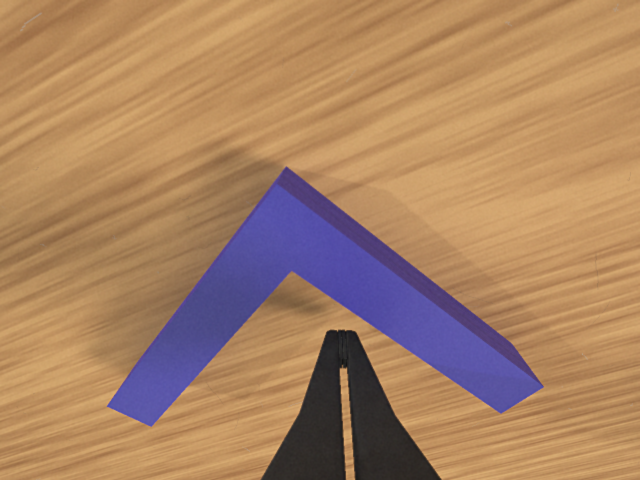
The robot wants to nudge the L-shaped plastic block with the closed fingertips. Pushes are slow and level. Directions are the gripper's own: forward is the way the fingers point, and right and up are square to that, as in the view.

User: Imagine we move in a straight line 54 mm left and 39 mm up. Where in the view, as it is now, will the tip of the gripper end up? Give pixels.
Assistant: [210, 253]

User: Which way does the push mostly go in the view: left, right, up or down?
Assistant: left

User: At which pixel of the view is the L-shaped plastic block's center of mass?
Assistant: [309, 311]

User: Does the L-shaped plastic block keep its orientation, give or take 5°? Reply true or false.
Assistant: true
